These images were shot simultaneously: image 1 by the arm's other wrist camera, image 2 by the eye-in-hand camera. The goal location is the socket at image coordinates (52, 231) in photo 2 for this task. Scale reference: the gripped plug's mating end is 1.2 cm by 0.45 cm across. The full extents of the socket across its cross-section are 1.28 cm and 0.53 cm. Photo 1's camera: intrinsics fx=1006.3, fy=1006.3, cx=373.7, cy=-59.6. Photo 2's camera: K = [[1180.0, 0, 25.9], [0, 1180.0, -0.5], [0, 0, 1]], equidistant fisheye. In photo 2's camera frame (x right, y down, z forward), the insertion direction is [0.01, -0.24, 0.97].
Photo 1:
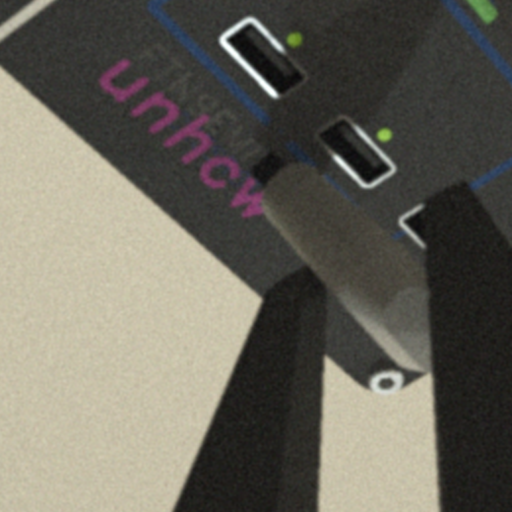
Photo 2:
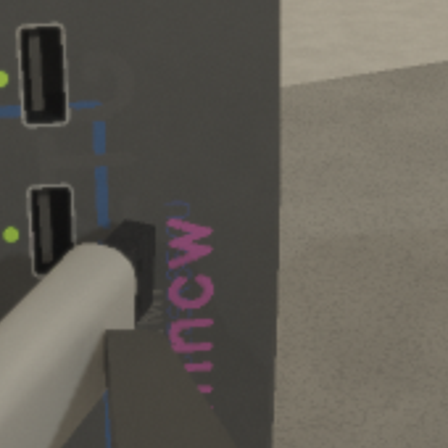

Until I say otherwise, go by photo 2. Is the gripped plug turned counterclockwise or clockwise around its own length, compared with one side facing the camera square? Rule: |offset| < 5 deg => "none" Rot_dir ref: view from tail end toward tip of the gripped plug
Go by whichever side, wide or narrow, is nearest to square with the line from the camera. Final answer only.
Counterclockwise
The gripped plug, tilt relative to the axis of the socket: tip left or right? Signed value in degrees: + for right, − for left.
+27
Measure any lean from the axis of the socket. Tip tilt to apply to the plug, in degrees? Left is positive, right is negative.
+27°
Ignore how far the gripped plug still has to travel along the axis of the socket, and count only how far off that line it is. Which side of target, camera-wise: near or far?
Far.
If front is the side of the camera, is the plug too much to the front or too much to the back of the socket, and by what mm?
Too much to the back, 4.4 mm.
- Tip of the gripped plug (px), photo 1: (283, 186)
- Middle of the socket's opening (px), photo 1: (355, 152)
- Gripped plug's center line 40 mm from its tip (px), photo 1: (397, 303)
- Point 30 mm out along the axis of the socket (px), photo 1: (367, 300)
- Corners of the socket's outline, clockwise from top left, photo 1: (316, 134), (343, 116), (394, 169), (367, 186)
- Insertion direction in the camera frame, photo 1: [-0.07, -0.43, 0.90]
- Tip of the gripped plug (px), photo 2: (139, 261)
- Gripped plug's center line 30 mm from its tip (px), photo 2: (34, 381)
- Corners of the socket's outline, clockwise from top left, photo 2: (29, 188), (70, 186), (74, 273), (35, 275)
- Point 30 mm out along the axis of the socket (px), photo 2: (56, 348)
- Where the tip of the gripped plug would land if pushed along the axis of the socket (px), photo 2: (137, 252)
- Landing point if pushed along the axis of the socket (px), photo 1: (283, 174)
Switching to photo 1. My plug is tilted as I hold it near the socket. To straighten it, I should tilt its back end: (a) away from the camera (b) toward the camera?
a
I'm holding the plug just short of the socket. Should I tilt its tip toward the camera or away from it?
Toward the camera.
